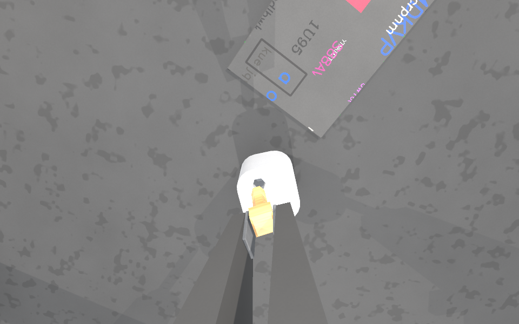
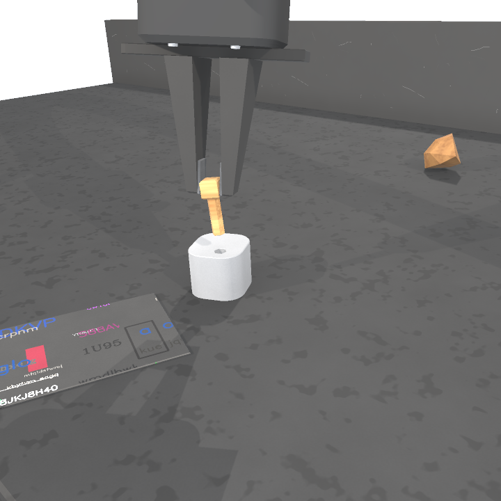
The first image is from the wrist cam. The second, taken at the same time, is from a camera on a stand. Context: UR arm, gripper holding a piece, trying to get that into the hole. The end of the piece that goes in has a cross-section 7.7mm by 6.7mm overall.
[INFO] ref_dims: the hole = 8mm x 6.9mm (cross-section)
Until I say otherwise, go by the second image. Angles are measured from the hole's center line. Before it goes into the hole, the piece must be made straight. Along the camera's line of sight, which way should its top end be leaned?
Toward the camera
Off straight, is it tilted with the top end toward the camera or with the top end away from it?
Top away
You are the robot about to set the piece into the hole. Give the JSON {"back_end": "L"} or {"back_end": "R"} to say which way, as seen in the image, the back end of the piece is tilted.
{"back_end": "L"}
